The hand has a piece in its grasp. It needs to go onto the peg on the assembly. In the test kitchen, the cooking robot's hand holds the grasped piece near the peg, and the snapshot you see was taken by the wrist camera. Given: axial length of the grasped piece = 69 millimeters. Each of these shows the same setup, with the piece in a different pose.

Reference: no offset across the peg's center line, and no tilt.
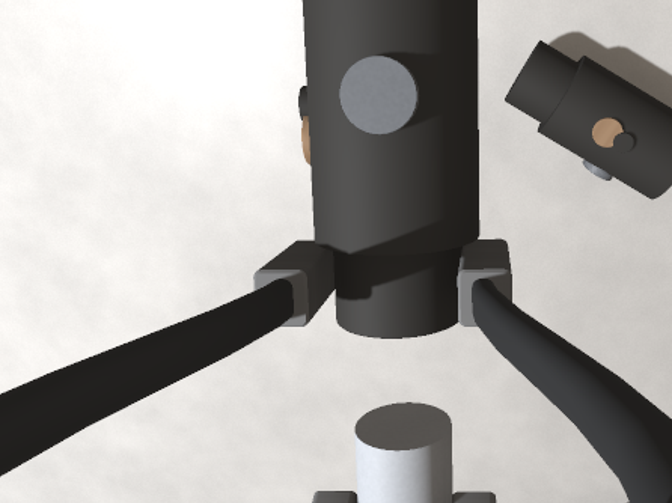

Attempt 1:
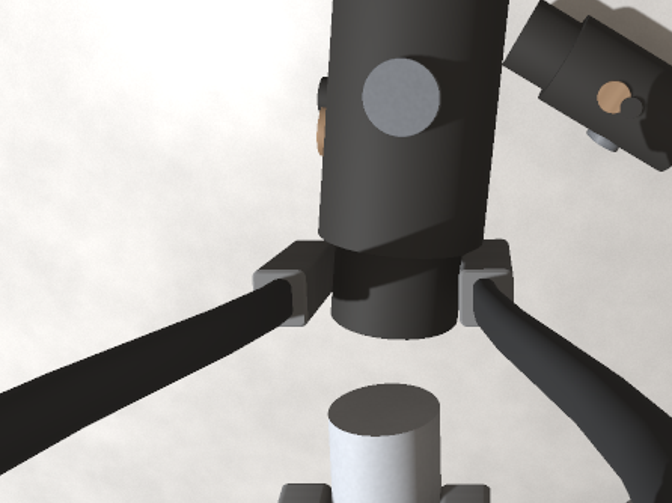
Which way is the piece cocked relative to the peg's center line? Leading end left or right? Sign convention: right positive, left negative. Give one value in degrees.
-6
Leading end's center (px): (394, 315)
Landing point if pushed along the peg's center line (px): (396, 370)
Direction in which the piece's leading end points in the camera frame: [-0.10, 0.98, 0.17]

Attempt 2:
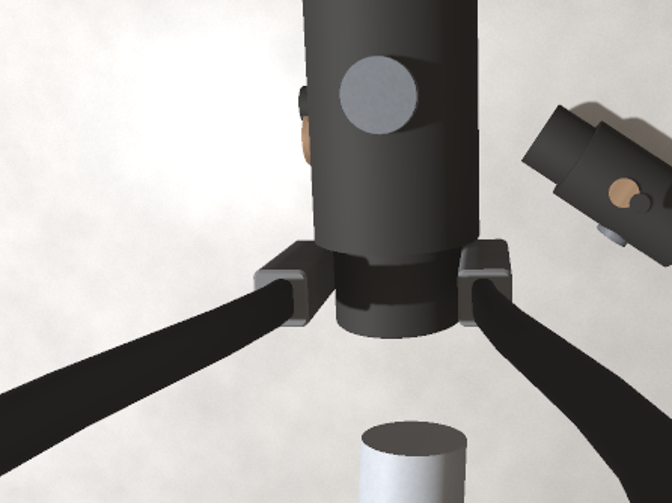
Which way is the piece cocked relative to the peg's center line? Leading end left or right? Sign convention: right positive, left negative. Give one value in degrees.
4
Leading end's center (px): (400, 316)
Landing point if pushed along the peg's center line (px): (394, 425)
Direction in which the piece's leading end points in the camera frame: [0.01, 0.99, 0.16]

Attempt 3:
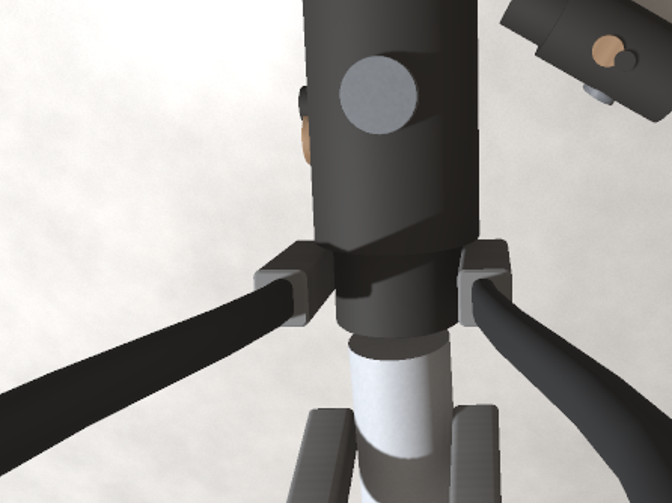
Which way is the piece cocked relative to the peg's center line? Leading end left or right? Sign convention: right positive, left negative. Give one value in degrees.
-2
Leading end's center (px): (400, 316)
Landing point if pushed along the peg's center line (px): (401, 331)
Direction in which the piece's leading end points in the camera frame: [0.01, 0.99, 0.16]

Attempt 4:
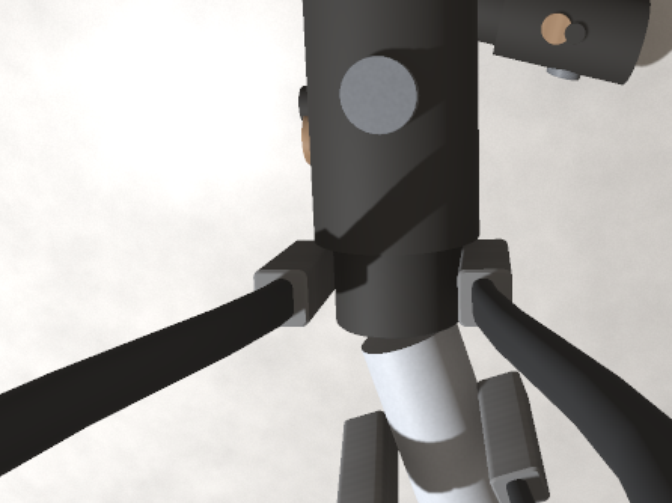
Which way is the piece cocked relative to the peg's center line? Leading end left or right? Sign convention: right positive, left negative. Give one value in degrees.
-17
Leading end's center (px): (400, 316)
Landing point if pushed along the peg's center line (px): (406, 333)
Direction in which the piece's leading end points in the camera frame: [0.01, 0.99, 0.16]

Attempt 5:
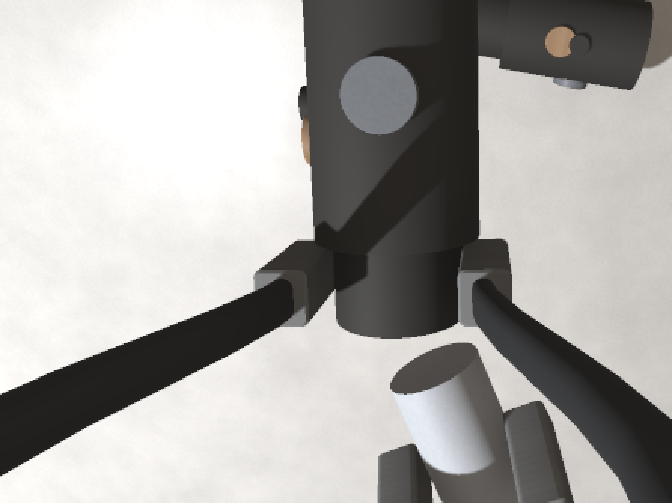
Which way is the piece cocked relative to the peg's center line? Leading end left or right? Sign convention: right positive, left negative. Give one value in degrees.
-21
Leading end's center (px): (400, 316)
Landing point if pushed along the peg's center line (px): (428, 379)
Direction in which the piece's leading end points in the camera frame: [0.01, 0.99, 0.16]

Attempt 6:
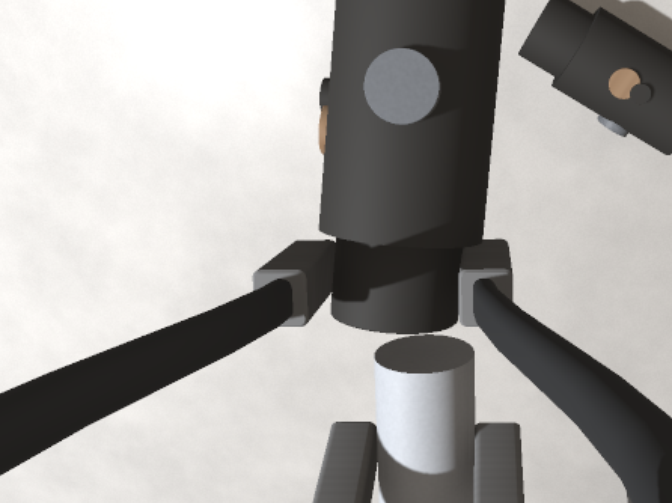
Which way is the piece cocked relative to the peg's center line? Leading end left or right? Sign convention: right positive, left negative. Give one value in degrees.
-6
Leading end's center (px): (394, 315)
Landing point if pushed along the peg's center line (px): (395, 350)
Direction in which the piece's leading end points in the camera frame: [-0.09, 0.99, 0.08]

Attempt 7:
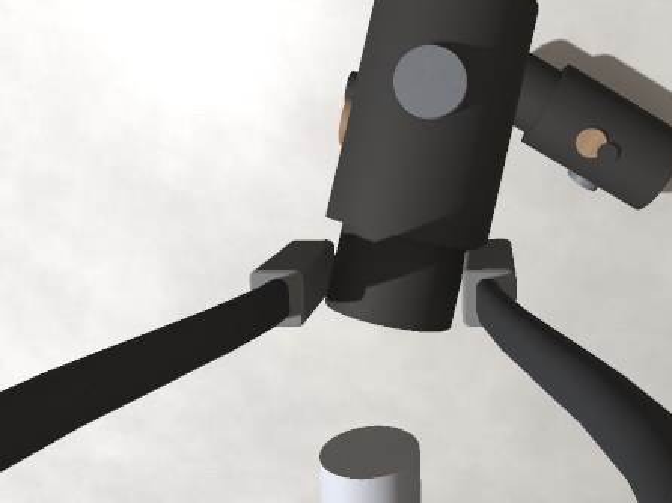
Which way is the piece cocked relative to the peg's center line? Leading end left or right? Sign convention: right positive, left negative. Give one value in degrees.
-14
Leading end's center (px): (388, 314)
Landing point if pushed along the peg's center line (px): (392, 443)
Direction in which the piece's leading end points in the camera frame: [-0.22, 0.98, -0.01]
